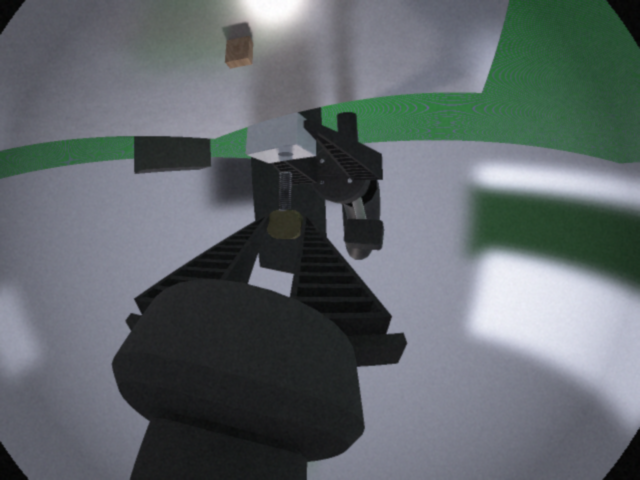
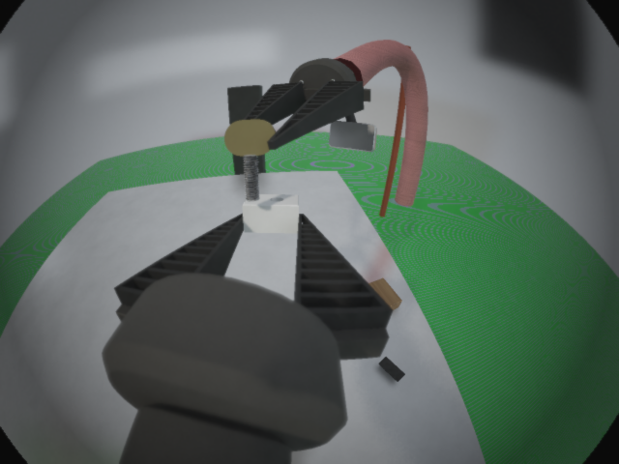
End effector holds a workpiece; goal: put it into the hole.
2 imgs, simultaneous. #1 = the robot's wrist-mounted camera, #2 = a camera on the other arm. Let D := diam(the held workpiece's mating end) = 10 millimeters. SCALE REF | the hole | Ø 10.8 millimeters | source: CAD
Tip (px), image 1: [285, 173]
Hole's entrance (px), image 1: [285, 154]
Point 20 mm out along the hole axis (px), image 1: [284, 182]
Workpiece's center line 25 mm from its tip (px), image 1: [284, 204]
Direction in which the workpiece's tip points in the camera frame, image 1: [0.02, -1.00, -0.06]
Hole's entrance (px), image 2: [276, 199]
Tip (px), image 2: [252, 199]
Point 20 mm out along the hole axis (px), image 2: [276, 173]
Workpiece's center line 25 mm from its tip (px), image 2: [250, 162]
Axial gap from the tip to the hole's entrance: 7.3 mm
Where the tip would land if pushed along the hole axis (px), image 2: [253, 209]
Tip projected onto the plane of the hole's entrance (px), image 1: [286, 164]
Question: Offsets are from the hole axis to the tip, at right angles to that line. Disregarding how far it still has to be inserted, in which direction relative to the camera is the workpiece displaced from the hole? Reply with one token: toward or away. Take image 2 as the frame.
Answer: toward
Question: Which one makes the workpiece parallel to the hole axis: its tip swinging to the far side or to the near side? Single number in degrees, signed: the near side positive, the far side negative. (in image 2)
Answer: 0
